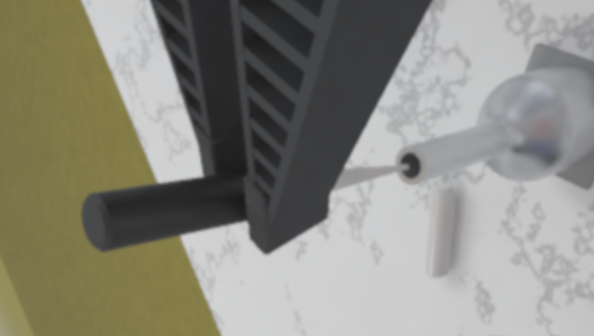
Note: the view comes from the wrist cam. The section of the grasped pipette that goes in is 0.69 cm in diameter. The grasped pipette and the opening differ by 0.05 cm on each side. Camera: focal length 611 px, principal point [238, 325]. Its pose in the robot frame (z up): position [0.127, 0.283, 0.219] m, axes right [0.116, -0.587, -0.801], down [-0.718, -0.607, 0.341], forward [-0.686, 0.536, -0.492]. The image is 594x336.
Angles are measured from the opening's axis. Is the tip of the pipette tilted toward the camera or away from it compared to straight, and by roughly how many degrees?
Away from the camera, 5°
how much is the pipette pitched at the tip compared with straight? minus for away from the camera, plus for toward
-5°
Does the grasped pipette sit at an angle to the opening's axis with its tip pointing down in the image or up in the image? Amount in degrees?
down, 5 degrees
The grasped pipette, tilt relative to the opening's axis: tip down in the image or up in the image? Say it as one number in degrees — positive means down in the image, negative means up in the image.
+5
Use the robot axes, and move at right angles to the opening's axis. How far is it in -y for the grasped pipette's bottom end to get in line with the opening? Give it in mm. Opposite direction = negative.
+0.2
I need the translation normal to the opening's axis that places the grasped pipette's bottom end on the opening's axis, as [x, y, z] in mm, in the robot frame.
[0.1, -0.2, 0.0]
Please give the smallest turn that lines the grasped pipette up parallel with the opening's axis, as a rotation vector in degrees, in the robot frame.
[-1, -7, 0]
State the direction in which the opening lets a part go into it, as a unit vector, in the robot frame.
[0.00, 0.00, -1.00]
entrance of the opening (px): [410, 165]
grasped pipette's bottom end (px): [407, 166]
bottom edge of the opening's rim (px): [413, 178]
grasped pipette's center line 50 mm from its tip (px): [283, 189]
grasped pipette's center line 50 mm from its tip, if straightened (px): [276, 208]
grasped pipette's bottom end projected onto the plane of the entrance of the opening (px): [409, 165]
